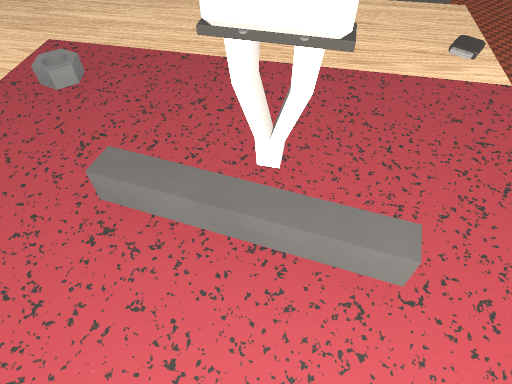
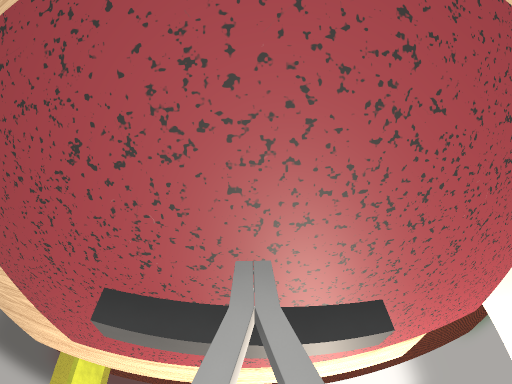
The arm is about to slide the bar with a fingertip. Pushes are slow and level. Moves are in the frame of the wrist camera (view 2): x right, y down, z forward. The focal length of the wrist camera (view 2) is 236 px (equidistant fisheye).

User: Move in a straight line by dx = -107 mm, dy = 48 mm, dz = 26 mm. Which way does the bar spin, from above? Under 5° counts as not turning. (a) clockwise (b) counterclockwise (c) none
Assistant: b
